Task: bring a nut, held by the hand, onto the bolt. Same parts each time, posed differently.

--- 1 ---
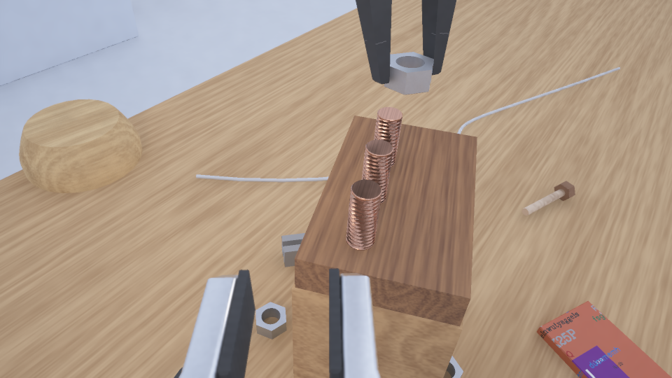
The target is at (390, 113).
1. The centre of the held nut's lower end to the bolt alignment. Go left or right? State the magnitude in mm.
left, 5.8 mm
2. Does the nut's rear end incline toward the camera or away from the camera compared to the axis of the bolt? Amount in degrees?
away, 2°
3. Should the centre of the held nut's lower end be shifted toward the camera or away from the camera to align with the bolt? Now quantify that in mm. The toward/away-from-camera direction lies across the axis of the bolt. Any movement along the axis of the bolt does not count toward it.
toward, 2.7 mm
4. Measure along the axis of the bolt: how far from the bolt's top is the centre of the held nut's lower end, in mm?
14.2 mm

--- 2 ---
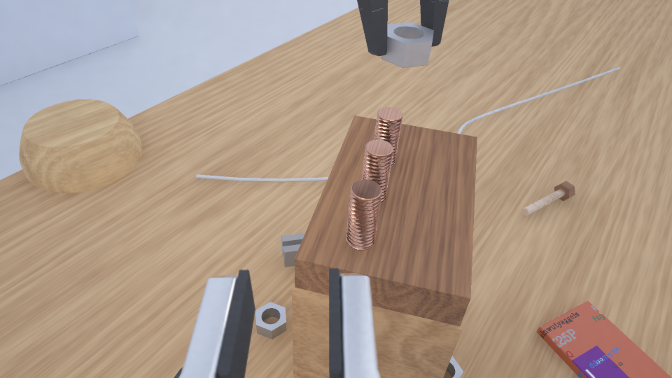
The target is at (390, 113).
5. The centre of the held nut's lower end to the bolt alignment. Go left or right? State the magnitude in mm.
left, 2.9 mm
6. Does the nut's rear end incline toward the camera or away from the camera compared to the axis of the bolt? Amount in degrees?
0°
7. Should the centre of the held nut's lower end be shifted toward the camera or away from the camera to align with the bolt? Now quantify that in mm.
away, 1.6 mm
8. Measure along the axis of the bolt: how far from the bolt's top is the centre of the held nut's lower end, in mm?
28.6 mm

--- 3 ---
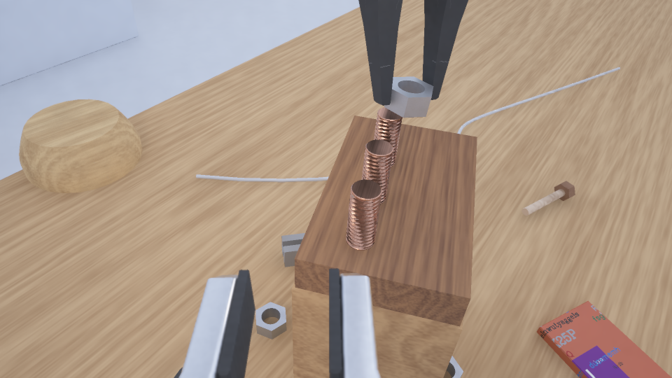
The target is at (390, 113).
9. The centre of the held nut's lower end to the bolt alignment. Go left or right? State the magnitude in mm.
left, 6.9 mm
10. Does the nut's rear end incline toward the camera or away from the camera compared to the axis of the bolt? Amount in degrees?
away, 3°
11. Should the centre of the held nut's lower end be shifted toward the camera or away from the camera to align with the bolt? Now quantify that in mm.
toward, 4.7 mm
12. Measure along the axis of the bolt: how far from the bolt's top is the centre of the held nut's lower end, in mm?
1.6 mm

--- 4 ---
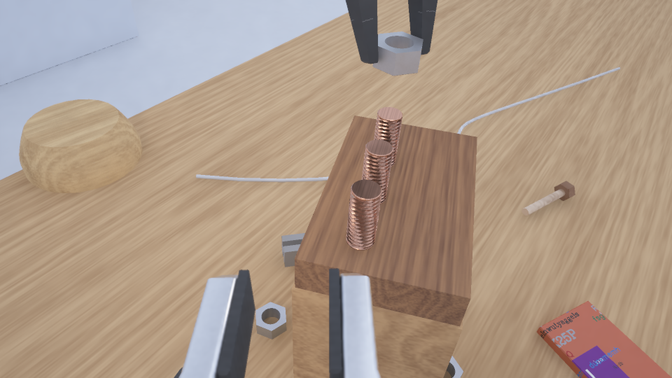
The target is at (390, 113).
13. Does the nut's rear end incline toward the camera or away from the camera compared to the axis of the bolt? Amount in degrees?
toward, 1°
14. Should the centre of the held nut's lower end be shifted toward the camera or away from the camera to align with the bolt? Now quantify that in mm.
toward, 4.9 mm
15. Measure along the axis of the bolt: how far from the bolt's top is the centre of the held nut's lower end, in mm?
21.6 mm

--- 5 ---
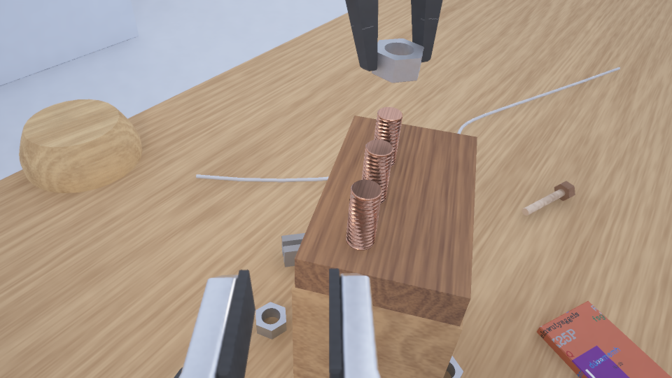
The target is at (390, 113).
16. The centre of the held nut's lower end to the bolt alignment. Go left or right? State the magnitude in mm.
0.0 mm
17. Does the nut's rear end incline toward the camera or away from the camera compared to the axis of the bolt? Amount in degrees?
0°
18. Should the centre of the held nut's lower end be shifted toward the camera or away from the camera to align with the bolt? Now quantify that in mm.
0.0 mm
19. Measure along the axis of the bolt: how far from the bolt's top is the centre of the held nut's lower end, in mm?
20.7 mm

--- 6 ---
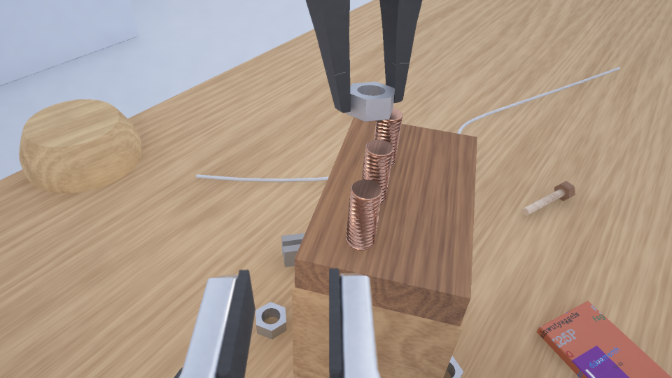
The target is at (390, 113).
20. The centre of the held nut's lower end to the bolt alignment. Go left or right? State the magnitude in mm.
right, 9.2 mm
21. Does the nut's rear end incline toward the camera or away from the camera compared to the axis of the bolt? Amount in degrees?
away, 7°
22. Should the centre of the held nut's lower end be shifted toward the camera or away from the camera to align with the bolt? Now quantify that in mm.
away, 4.3 mm
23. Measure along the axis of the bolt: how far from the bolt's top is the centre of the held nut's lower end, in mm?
2.0 mm

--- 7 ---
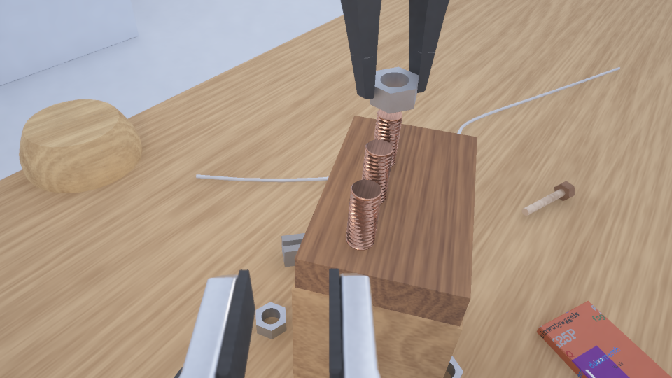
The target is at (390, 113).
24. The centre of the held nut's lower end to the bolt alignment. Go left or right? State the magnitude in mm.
left, 0.6 mm
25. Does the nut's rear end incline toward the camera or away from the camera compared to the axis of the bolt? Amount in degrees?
toward, 3°
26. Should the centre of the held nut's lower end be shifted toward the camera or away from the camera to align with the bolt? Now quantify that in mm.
away, 1.6 mm
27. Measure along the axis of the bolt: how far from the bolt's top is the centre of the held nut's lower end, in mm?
7.8 mm

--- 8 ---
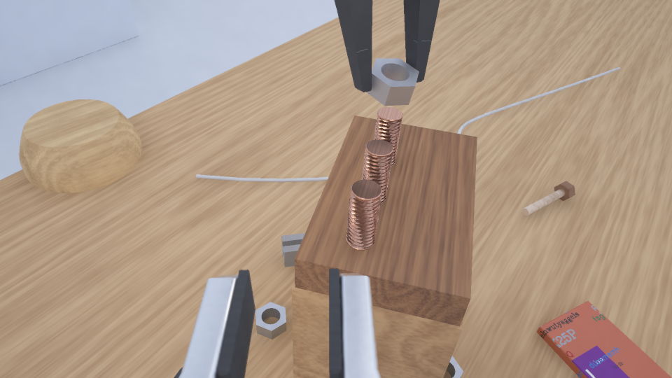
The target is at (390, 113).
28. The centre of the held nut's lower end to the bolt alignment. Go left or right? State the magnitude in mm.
right, 1.7 mm
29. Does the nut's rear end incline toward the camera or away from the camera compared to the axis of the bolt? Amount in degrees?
toward, 7°
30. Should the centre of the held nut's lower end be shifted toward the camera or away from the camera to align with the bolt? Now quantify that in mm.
away, 2.2 mm
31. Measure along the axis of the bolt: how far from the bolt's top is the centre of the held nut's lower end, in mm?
12.1 mm
